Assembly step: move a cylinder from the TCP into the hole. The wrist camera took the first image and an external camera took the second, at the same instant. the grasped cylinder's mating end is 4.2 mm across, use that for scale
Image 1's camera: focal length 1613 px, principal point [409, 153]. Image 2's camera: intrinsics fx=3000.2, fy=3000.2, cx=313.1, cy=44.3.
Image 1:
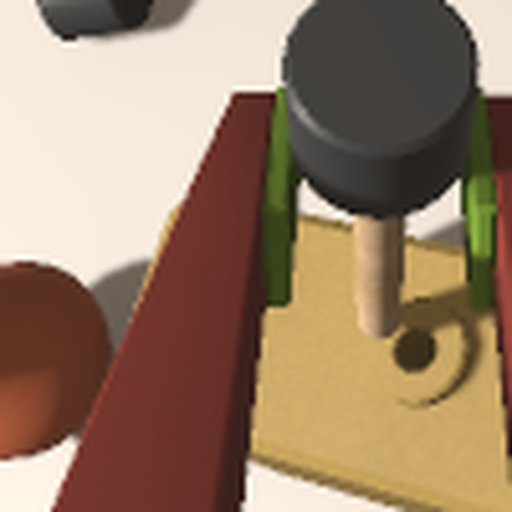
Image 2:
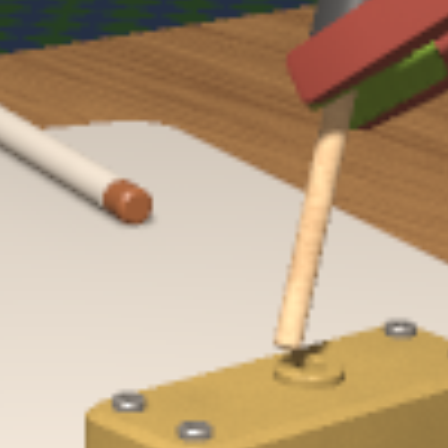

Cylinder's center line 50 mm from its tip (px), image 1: [380, 100]
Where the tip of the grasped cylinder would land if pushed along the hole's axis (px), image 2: [285, 366]
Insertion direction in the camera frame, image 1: [0.38, 0.35, 0.86]
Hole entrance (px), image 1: [415, 349]
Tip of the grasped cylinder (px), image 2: [286, 349]
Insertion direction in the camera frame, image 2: [-0.05, 0.97, 0.23]
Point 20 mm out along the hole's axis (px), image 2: [315, 233]
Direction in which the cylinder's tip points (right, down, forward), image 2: [-0.21, 0.97, -0.15]
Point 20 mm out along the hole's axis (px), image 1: [327, 292]
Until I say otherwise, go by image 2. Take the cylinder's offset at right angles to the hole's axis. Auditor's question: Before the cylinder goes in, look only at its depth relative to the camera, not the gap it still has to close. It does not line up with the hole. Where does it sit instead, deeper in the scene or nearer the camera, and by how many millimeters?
Nearer the camera, 1 mm
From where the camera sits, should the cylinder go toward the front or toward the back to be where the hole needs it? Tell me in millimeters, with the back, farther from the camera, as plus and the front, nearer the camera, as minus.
+1 mm
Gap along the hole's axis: 3 mm
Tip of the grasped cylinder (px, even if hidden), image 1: [379, 319]
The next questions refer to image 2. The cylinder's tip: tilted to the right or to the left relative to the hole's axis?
Left
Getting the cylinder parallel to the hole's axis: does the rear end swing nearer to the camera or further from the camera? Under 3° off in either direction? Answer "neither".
Nearer
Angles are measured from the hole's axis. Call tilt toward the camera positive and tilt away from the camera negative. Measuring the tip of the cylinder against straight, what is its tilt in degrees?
+22°
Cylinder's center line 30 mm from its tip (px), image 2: [329, 148]
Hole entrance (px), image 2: [309, 365]
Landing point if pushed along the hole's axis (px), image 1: [390, 326]
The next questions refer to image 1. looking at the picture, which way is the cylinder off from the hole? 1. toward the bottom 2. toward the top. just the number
2
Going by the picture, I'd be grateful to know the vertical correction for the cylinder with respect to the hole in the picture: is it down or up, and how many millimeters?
Down, 3 mm
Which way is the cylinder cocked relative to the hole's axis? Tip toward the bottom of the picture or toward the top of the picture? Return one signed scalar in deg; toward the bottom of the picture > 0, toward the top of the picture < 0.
1
